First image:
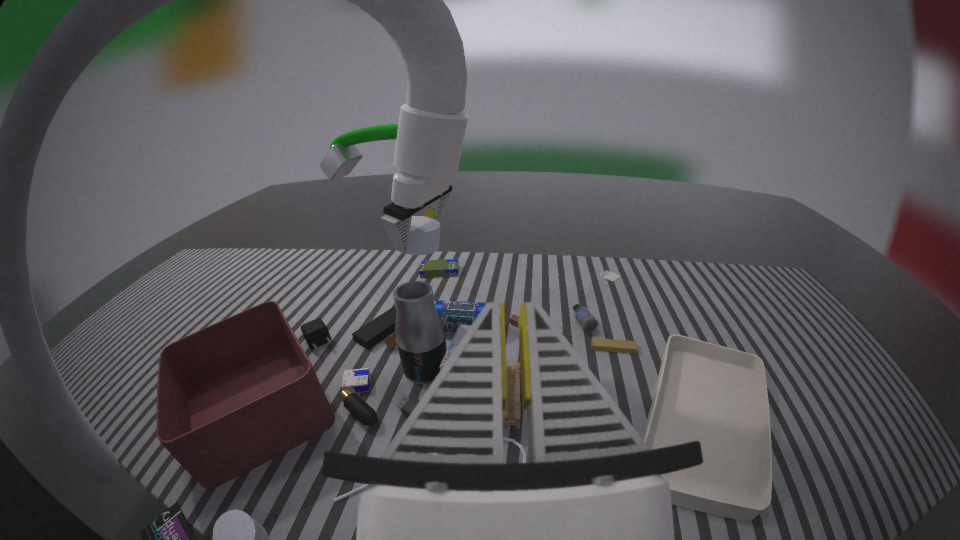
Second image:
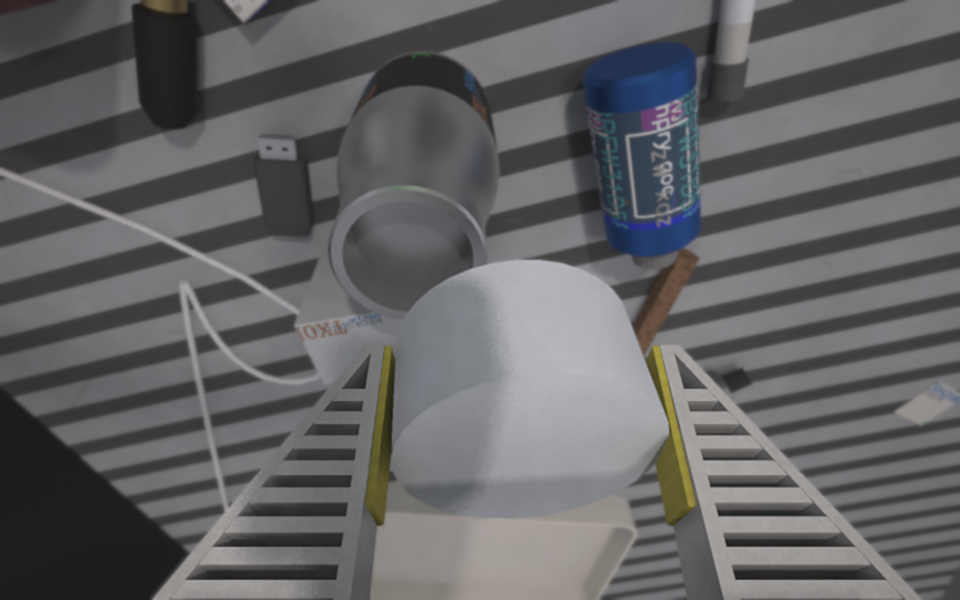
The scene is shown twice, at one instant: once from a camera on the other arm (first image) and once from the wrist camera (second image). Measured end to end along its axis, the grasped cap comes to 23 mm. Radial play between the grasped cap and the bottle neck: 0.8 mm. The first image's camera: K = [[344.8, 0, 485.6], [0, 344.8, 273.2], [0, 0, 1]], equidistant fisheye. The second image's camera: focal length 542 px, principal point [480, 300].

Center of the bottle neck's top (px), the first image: [412, 290]
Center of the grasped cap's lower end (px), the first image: [416, 245]
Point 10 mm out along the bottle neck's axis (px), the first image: [411, 281]
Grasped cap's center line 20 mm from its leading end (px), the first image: [417, 226]
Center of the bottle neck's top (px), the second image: [408, 260]
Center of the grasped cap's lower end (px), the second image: [512, 347]
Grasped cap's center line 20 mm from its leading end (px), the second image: [527, 440]
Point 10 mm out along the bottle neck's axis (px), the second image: [405, 283]
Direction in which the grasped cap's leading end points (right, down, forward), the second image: [-0.08, -0.70, 0.71]
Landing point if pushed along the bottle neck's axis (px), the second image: [499, 244]
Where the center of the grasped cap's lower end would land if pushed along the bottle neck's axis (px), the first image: [421, 279]

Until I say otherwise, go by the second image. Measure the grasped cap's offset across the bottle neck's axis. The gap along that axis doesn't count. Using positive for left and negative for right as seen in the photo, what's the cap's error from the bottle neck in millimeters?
-22 mm

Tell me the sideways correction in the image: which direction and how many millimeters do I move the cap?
Left, 22 mm

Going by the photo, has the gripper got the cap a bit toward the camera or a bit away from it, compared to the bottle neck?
A bit toward the camera, 5 mm.

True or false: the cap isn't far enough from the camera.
True

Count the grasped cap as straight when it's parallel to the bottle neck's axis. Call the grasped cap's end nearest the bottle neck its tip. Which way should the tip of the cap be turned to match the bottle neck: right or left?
Right

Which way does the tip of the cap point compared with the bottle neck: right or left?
Left

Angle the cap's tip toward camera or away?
away

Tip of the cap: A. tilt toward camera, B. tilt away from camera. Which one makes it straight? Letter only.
B

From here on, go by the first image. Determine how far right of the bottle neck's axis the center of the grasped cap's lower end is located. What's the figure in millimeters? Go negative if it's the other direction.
10

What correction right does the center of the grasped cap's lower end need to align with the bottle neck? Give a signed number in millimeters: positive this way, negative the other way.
-10
